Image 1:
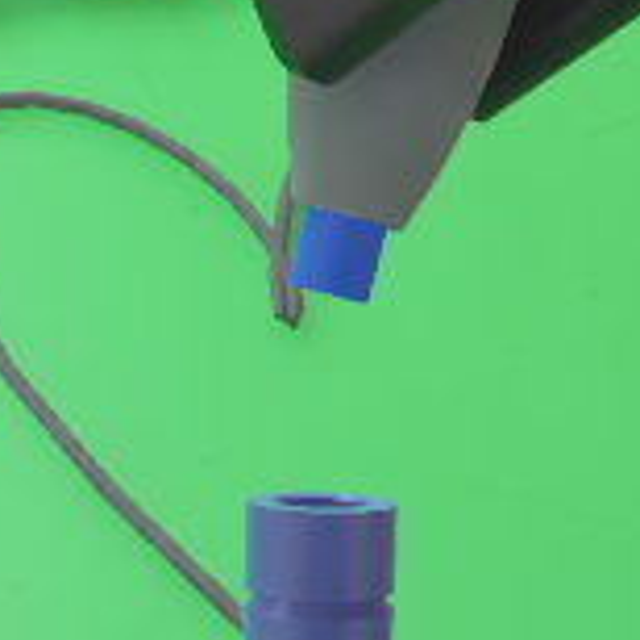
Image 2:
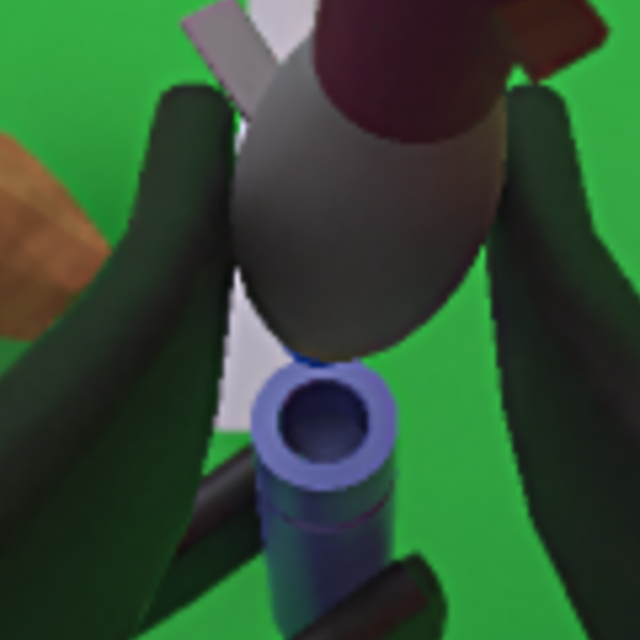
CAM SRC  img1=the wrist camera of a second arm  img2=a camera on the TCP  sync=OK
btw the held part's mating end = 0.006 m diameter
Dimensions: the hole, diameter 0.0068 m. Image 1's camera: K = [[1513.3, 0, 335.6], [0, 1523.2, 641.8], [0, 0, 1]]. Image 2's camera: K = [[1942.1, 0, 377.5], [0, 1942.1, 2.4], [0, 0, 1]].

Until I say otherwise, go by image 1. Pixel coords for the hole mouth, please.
(321, 501)
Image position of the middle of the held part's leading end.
(328, 294)
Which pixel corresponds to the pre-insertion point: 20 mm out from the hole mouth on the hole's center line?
(329, 220)
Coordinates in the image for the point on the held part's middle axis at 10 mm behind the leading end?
(363, 153)
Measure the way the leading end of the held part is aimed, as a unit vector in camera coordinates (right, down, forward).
[-0.25, 0.94, 0.21]
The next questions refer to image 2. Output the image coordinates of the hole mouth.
(324, 420)
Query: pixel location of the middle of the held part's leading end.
(317, 327)
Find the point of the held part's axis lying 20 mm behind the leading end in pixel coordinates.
(351, 226)
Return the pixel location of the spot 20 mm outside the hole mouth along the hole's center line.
(318, 289)
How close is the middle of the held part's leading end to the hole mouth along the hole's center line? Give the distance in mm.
14.9 mm
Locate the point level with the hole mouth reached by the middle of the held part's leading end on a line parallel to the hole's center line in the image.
(321, 422)
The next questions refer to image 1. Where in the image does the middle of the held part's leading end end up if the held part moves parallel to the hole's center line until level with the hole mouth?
(322, 501)
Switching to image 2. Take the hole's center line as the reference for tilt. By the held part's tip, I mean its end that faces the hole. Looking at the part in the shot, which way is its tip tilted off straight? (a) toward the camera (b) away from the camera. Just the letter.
b
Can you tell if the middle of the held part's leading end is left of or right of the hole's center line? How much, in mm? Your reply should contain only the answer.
0.2 mm left
